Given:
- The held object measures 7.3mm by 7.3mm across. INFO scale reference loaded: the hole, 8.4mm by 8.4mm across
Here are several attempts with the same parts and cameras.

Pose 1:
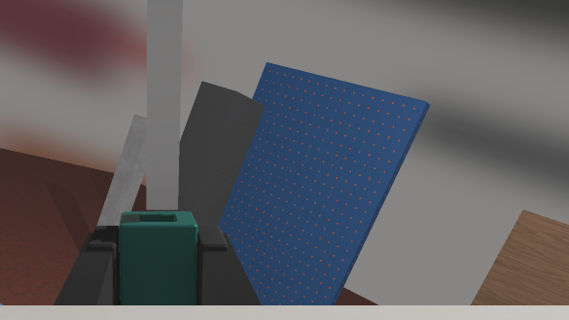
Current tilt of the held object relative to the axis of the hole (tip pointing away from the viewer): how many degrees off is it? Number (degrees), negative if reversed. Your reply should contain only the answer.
+3
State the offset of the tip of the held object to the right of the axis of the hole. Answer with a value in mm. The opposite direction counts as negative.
+1.0

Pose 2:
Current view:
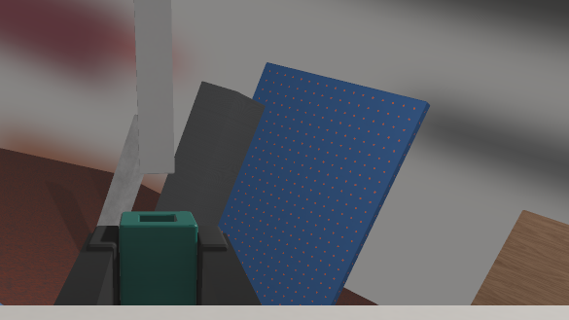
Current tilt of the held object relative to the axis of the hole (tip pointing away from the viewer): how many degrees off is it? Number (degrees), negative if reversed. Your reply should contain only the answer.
-3
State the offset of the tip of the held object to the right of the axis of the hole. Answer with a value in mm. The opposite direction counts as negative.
-0.2

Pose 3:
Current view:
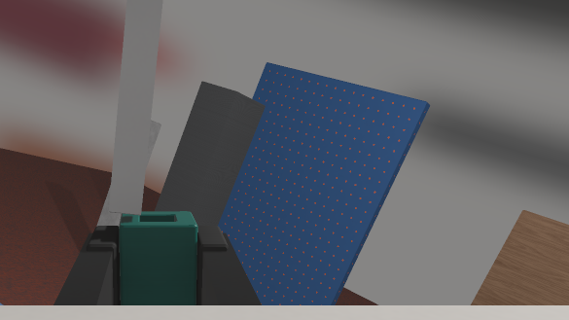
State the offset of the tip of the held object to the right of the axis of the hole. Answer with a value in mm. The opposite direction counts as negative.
-7.4

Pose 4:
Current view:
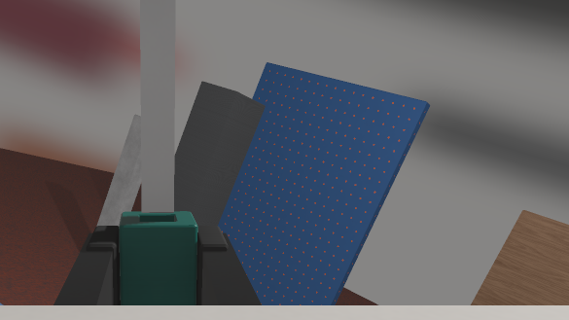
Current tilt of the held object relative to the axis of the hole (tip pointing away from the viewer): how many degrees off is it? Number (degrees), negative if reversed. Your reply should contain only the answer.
0
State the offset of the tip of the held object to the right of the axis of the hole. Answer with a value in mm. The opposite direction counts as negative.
0.0

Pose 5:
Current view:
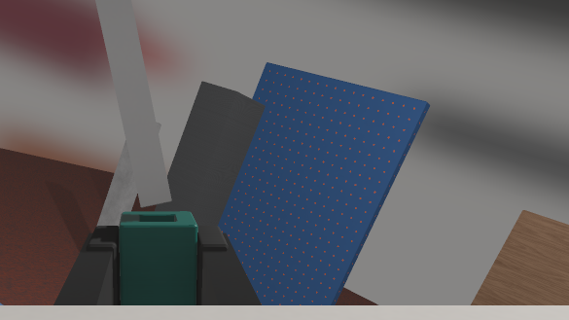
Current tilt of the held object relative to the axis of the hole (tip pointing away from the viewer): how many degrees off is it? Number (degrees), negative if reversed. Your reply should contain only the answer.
+1
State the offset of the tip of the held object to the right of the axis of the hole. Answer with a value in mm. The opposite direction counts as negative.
-0.4

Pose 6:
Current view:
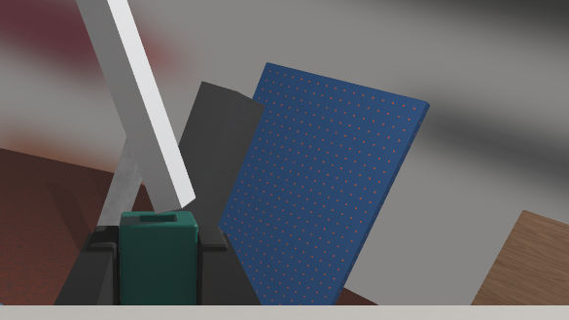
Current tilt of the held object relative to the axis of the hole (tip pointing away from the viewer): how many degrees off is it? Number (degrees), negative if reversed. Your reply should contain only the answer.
+1
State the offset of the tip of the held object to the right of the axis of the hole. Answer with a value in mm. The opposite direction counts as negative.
+4.4

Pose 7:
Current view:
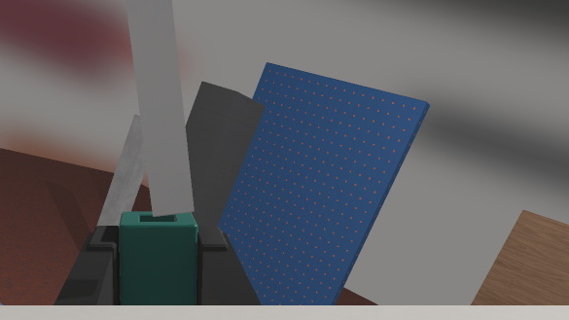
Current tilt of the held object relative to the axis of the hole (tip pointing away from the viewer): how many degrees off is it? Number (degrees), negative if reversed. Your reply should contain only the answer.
0
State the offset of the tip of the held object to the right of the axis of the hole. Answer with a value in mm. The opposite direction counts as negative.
+3.1

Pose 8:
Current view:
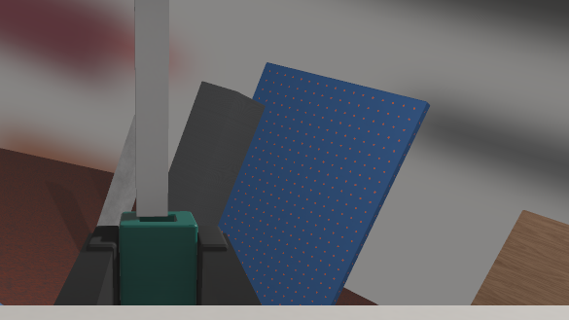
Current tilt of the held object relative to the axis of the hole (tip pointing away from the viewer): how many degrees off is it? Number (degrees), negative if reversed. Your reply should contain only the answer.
0
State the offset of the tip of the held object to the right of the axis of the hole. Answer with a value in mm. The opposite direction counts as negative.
-1.4
